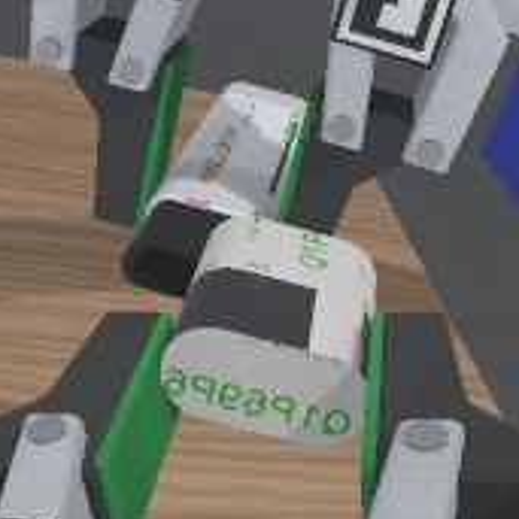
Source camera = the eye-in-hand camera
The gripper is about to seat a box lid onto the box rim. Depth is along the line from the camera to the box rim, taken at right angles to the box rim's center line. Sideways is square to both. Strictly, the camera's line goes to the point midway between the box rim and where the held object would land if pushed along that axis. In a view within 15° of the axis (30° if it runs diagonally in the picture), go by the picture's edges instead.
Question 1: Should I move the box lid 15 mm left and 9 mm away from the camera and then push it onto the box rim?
Yes. It's already straight, so go ahead.

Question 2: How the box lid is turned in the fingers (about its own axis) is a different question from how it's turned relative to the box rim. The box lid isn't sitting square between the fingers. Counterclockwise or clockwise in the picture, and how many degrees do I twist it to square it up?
Counterclockwise, 18°

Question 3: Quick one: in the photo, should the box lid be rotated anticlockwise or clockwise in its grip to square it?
It should be rotated anticlockwise in its grip.

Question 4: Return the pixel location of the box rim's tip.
(184, 277)

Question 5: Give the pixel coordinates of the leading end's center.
(290, 267)

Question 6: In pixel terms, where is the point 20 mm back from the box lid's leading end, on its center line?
(276, 334)

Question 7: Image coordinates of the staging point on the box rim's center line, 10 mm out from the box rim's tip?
(169, 308)

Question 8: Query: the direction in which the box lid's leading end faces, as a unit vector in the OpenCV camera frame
[-0.02, -0.50, 0.87]

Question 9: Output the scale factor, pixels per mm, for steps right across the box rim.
6.2

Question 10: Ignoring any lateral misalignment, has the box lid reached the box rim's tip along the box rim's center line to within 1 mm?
yes

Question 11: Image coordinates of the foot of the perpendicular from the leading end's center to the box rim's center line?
(183, 278)

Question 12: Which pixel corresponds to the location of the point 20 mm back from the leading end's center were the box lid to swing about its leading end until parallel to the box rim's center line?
(273, 333)

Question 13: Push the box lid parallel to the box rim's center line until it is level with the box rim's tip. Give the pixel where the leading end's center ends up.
(290, 265)
